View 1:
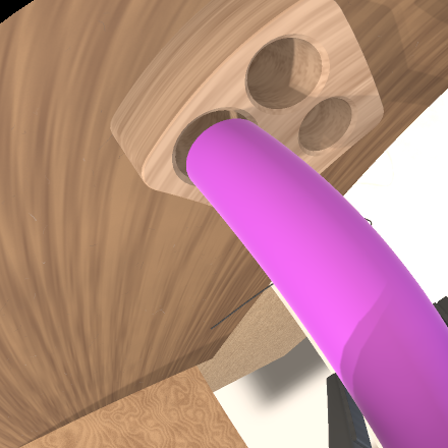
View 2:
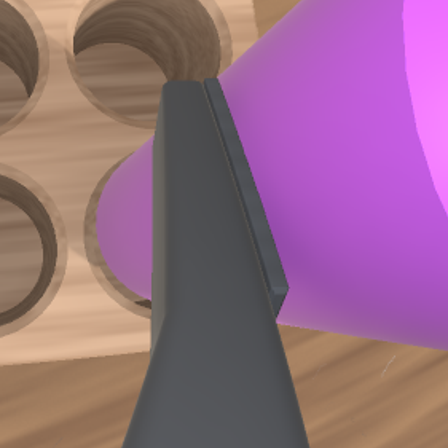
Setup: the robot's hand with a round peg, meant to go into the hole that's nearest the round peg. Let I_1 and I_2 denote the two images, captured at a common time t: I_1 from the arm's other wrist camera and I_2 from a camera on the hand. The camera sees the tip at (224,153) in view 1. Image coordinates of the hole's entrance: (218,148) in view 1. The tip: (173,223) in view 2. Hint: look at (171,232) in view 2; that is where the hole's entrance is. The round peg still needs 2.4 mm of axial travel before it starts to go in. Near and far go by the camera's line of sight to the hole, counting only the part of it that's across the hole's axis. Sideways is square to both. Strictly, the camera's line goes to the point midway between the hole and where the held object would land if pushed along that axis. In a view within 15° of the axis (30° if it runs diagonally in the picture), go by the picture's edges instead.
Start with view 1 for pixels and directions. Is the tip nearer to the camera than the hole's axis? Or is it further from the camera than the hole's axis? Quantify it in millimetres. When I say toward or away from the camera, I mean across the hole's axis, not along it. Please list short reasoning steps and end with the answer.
View 1: tip at (224,153), hole at (218,148)
View 2: tip at (173,223), hole at (171,232)
Let g be the gap along the axis, d the offset away from view 1's camera, and s the offset to the right in view 1
s ≈ 0.2 mm
In view 1 it looks 2.7 mm out along the axis: 0.65 g + 0.76 d = 2.7
In view 2 it looks -1.5 mm across the axis (down is positive): -0.96 d - 0.3 s = -1.5
Solving: g = 2.4 mm, d = 1.5 mm
=> 1.5 mm further
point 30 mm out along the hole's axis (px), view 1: (265,193)
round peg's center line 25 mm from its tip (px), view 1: (263,189)
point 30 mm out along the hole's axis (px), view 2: (212,222)
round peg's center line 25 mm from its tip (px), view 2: (207,214)
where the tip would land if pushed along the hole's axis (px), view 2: (170,224)
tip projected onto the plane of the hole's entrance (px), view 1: (220,150)

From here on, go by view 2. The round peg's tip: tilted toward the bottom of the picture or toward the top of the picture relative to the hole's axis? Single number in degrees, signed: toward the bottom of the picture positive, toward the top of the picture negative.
0
